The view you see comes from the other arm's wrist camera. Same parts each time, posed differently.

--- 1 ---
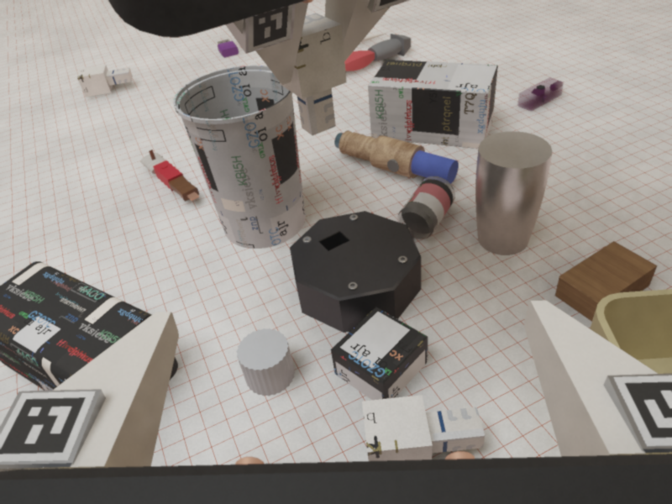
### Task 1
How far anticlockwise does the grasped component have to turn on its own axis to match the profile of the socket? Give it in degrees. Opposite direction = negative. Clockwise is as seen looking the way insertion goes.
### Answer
0
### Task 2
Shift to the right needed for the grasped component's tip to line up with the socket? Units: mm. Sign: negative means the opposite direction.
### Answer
0
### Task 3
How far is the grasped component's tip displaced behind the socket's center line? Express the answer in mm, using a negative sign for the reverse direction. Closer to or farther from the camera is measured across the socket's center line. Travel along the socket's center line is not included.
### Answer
0
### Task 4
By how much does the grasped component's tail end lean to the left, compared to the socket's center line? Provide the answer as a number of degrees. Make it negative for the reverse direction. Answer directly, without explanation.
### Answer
0
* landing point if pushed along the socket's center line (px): (334, 240)
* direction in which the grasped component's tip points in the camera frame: [0.10, 0.75, 0.66]
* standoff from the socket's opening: 62 mm

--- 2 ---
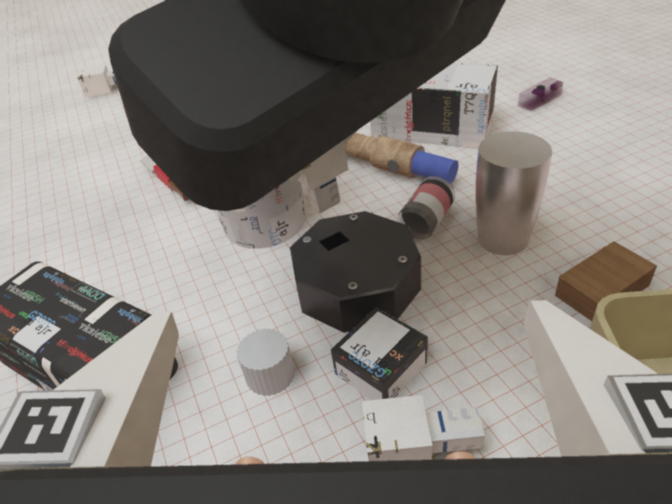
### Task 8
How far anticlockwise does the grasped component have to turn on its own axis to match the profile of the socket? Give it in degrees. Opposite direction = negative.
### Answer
0
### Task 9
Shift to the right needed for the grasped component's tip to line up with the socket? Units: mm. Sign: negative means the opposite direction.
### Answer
2
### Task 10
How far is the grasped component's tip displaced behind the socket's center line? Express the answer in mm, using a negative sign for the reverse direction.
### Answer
0
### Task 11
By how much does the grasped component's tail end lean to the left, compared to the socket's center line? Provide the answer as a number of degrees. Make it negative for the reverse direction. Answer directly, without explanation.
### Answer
4
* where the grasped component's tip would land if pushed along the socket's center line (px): (331, 241)
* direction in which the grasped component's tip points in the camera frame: [0.15, 0.67, 0.72]
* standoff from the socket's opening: 23 mm

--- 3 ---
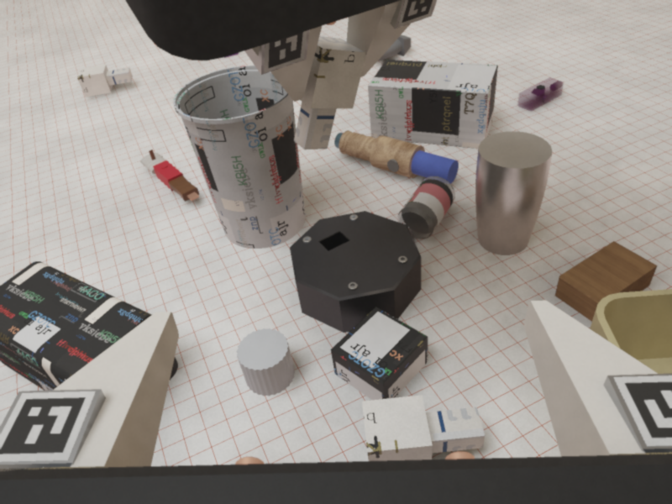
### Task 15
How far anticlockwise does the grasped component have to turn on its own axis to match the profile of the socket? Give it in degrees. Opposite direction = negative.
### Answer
-1
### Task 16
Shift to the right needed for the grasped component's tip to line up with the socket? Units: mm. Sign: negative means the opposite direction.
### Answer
4
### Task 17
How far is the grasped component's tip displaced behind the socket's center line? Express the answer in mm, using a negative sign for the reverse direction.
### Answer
-3
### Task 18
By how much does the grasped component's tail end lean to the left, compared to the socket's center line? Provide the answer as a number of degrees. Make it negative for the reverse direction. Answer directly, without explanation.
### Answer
-19
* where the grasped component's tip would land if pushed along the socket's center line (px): (325, 246)
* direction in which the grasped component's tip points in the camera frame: [-0.22, 0.83, 0.52]
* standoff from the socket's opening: 57 mm

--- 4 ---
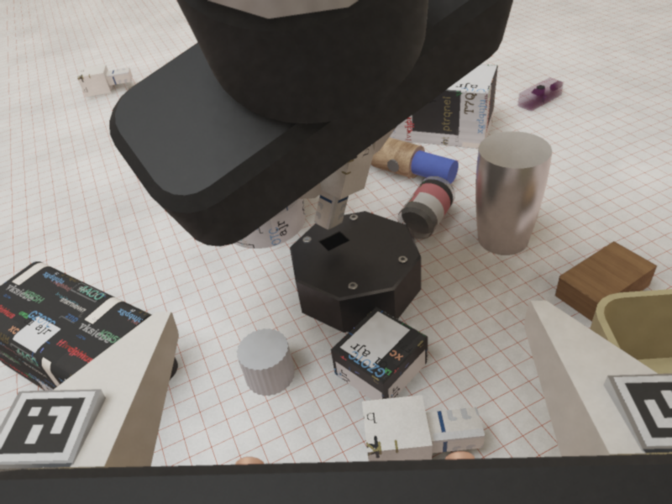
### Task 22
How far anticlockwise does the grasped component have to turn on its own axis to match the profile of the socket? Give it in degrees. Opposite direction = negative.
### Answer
-22
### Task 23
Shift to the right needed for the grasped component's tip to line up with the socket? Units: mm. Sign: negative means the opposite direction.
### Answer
2
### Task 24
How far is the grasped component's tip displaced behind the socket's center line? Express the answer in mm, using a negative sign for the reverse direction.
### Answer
-1
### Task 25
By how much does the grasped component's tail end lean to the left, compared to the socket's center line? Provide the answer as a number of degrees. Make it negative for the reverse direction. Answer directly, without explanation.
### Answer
-19
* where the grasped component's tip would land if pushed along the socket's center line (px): (330, 242)
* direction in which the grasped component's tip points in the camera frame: [-0.21, 0.84, 0.50]
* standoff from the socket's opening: 13 mm

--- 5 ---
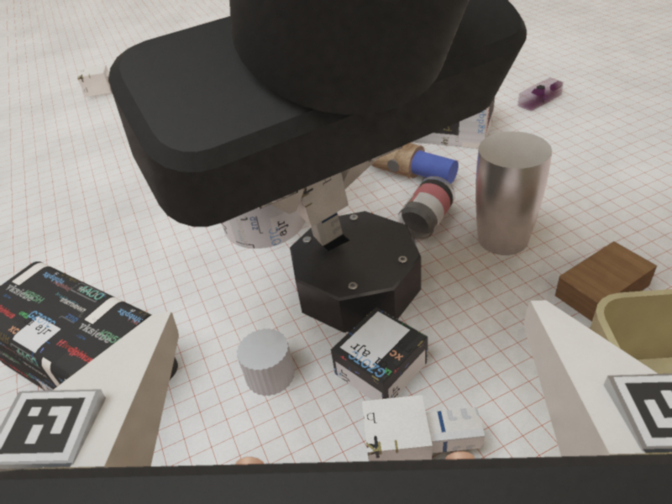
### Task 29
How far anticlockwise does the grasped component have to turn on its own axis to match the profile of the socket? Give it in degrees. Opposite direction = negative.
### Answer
1
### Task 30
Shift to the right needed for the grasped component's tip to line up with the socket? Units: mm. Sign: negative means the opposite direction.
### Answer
2
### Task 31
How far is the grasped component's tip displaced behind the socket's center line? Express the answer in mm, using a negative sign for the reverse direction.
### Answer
-1
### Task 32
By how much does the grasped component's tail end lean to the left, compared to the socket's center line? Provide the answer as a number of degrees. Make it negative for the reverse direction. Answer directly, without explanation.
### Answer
5
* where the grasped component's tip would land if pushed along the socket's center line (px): (329, 243)
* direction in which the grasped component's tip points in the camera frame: [0.19, 0.67, 0.72]
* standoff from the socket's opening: 5 mm

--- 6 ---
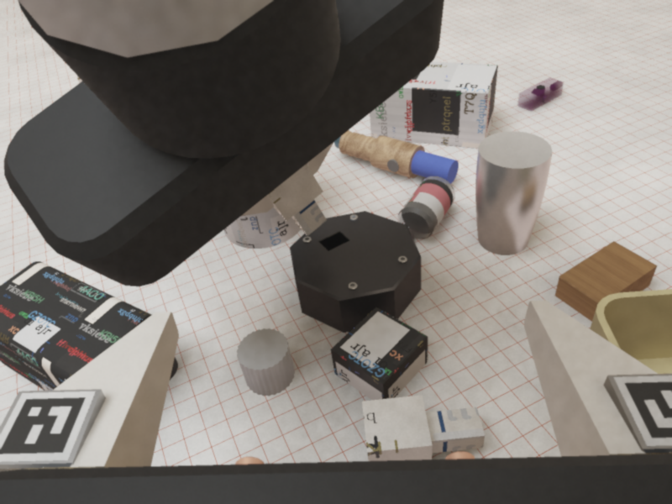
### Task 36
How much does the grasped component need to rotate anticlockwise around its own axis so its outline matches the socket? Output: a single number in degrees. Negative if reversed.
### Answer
1
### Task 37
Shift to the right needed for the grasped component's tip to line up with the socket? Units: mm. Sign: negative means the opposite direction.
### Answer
9
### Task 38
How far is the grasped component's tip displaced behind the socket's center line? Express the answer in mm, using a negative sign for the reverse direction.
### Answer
-6
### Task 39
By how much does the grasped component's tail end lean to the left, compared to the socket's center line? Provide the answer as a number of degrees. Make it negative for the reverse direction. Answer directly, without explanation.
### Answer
17
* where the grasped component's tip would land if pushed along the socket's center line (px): (317, 251)
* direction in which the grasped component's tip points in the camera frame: [0.37, 0.57, 0.74]
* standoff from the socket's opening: 17 mm

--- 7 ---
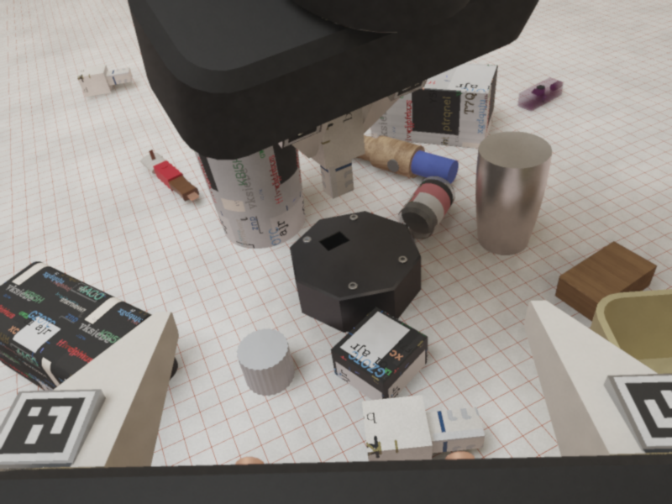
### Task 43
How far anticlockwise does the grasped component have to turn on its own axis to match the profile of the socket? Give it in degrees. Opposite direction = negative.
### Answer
0
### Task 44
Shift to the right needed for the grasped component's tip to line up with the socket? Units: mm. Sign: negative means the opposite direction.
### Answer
-5
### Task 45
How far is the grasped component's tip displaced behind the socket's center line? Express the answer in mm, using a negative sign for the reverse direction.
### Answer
3
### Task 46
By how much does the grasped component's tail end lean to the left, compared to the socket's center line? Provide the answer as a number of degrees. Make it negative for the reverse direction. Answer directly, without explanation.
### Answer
-1
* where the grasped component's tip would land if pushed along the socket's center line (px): (343, 235)
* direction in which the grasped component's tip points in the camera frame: [0.09, 0.78, 0.62]
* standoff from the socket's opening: 27 mm

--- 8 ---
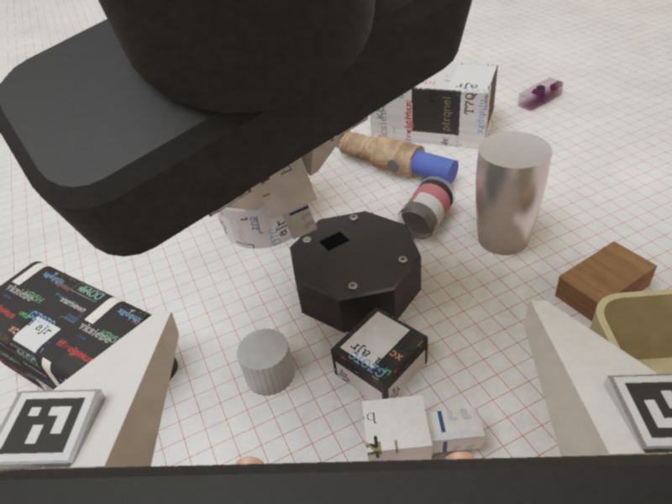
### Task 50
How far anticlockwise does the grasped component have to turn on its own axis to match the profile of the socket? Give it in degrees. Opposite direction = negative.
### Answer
15
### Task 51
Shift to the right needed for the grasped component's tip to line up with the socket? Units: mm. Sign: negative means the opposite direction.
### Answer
13
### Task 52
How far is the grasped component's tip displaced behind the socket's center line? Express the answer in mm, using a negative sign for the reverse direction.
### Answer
-15
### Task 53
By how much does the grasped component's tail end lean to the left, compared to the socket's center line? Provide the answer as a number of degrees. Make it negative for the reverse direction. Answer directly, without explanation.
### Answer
10
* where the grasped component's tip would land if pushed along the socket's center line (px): (309, 265)
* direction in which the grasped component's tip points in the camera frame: [0.26, 0.66, 0.71]
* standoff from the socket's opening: 22 mm
